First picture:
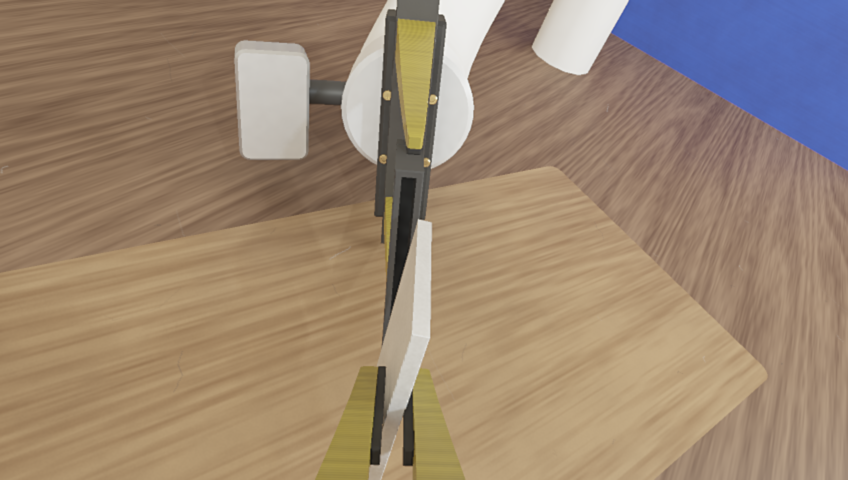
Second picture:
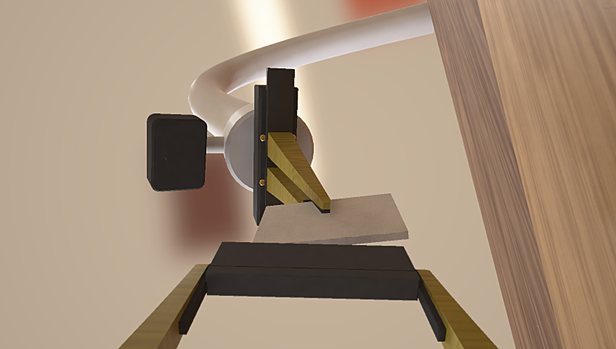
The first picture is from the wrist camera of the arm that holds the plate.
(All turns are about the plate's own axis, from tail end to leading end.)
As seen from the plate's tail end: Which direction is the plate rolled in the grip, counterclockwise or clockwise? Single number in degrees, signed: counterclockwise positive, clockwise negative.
-10
